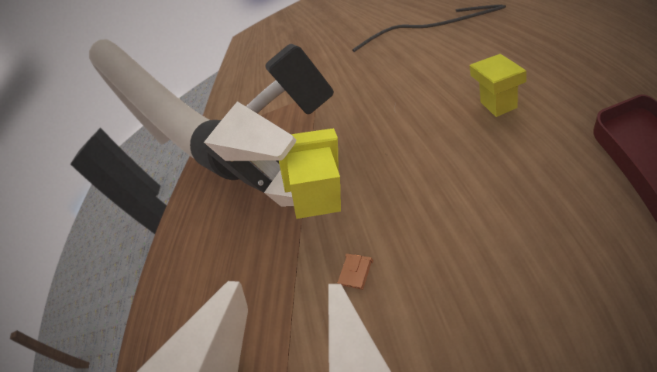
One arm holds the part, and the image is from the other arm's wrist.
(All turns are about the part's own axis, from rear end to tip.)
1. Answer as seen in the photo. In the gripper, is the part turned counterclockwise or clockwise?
clockwise
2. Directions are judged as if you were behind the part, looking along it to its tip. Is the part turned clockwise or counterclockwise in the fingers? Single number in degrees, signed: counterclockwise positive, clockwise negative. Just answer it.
+31
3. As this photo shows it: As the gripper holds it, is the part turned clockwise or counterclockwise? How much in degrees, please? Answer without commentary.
clockwise, 31°
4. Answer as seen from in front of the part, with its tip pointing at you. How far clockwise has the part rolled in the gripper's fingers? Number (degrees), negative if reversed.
+31
